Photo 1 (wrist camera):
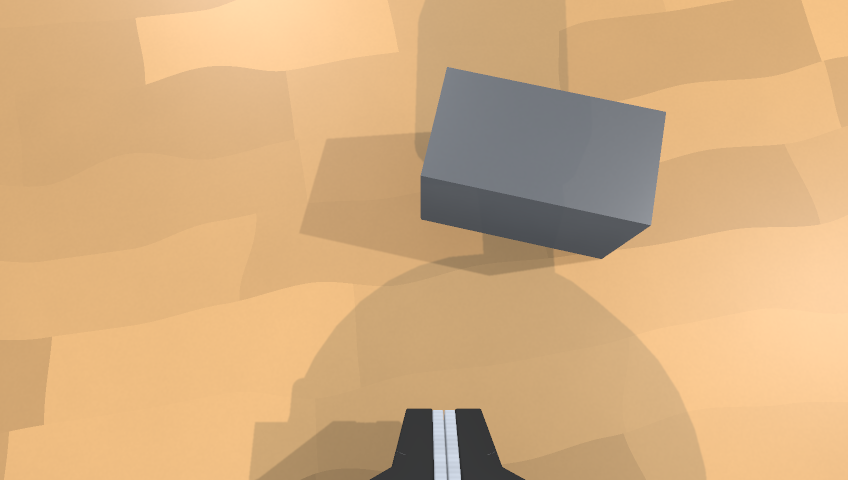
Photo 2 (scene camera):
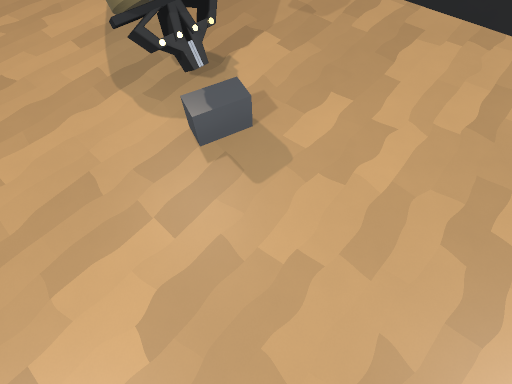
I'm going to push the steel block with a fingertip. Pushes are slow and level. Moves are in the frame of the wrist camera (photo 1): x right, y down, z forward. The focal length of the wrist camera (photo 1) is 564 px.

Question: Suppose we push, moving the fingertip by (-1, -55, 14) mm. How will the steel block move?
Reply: It slides, and turns clockwise by about 35° (seen from above).
